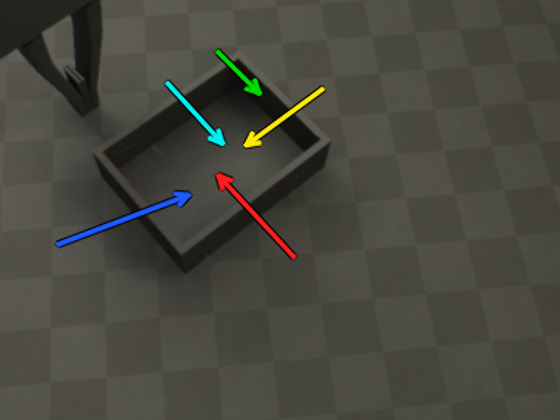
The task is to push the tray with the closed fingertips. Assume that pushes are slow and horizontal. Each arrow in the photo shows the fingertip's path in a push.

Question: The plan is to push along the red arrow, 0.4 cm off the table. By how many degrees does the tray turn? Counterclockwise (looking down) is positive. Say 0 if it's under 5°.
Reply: 0
